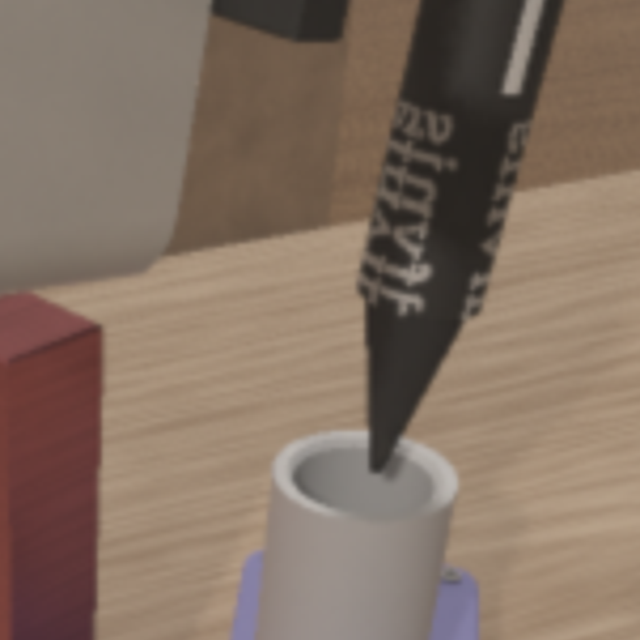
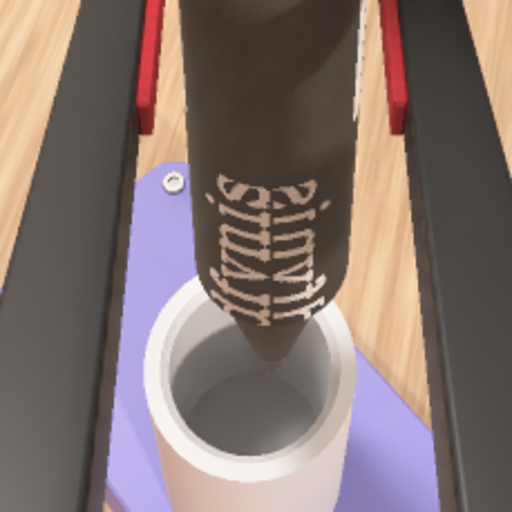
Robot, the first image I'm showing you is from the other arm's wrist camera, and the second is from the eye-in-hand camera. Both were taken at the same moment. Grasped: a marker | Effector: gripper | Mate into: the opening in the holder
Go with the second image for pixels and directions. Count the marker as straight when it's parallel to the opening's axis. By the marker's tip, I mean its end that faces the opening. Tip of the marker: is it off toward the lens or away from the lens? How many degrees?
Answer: Toward the lens, 8°
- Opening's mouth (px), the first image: (364, 474)
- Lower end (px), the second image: (271, 367)
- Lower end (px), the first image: (375, 471)
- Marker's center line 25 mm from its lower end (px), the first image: (415, 311)
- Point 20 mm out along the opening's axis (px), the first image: (381, 353)
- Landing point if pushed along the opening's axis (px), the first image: (373, 484)

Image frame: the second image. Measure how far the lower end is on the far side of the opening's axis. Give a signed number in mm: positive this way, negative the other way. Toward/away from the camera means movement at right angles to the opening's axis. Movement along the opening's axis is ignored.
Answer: -1.1

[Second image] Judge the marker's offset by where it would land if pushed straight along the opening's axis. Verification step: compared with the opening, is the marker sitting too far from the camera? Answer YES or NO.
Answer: NO
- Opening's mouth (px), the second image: (250, 364)
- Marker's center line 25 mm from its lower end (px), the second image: (271, 262)
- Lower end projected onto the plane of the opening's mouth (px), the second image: (271, 372)

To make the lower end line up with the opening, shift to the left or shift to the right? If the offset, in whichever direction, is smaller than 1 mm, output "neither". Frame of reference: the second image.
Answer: Left

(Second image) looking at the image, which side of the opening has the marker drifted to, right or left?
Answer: right

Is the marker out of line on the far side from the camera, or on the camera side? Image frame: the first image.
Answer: On the camera side, 2.7 mm.

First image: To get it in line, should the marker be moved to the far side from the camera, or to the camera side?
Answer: To the far side from the camera, 2.7 mm.

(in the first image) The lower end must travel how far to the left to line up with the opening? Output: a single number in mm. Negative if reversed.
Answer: 1.6

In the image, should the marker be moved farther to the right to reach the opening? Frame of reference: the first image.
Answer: No
